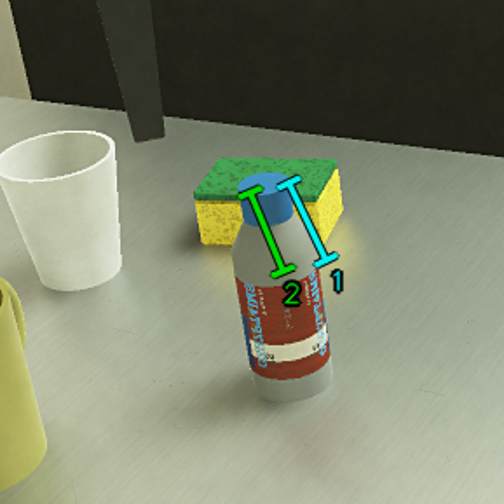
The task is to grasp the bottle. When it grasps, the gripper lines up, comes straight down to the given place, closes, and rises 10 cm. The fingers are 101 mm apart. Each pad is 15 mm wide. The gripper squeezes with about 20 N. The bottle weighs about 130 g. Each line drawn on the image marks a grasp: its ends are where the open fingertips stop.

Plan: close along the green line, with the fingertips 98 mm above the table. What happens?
It's held firmly, and lifts cleanly.
